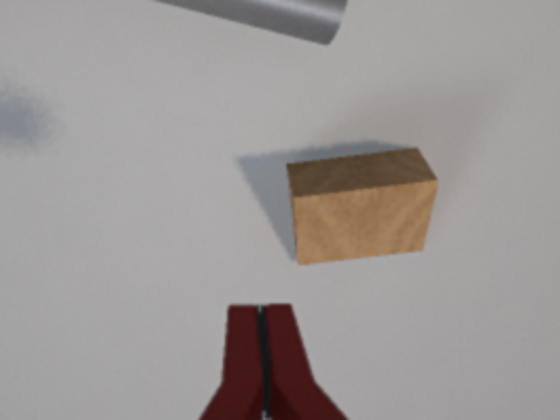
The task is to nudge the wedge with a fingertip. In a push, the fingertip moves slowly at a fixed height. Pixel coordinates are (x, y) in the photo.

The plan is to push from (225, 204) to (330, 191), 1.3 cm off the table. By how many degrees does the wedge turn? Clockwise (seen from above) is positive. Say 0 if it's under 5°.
17
